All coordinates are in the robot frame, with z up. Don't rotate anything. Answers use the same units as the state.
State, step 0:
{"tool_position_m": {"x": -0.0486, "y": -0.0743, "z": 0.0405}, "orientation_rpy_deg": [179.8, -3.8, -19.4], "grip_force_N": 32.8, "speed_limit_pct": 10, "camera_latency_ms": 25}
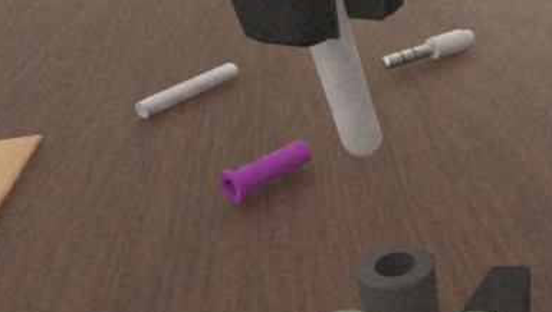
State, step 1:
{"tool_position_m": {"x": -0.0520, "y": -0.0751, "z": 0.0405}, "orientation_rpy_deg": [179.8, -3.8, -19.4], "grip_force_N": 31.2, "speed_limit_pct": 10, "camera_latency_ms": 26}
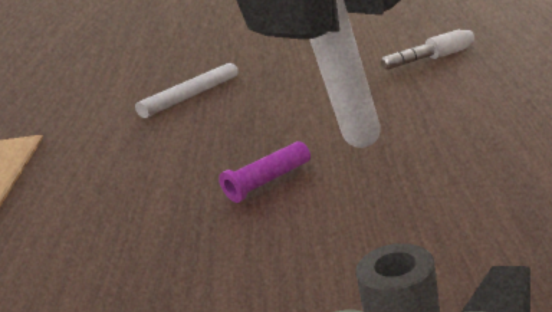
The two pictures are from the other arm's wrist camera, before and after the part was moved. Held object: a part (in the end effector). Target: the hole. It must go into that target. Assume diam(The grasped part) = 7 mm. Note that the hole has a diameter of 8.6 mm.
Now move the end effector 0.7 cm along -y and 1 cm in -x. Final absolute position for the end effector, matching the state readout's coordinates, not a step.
{"x": -0.0620, "y": -0.0821, "z": 0.0405}
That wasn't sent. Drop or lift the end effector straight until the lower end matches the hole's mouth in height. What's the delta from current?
{"x": 0.0000, "y": 0.0000, "z": -0.0269}
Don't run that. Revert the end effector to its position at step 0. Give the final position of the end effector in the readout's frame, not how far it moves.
{"x": -0.0486, "y": -0.0743, "z": 0.0405}
